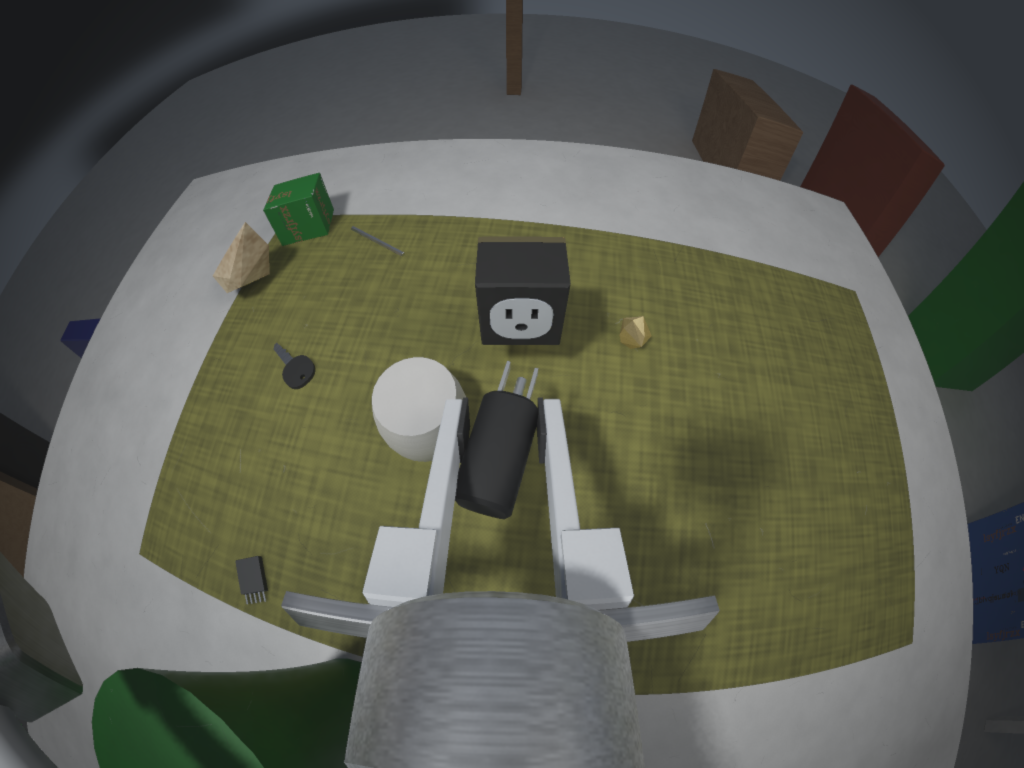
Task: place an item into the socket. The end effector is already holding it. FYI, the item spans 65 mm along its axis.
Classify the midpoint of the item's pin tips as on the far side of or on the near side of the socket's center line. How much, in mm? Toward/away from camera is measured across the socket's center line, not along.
Near side, 0.9 mm
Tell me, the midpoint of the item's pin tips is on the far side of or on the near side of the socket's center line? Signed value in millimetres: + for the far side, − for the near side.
-0.9
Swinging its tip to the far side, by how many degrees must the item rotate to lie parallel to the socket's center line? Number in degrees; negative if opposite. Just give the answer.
0
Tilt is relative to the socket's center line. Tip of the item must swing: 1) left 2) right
1
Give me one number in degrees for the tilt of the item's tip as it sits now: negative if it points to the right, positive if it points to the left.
-16°
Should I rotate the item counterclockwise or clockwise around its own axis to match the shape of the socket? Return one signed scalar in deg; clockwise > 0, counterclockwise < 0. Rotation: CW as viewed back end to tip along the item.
0
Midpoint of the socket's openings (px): x=521, y=320
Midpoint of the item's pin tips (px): x=522, y=372
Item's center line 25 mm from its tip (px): x=507, y=421
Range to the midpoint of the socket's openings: 20.4 cm
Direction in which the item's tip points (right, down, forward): [0.27, -0.86, 0.43]
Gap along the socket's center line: 30.7 mm
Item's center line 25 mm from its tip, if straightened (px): x=523, y=423
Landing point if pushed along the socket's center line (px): x=521, y=319
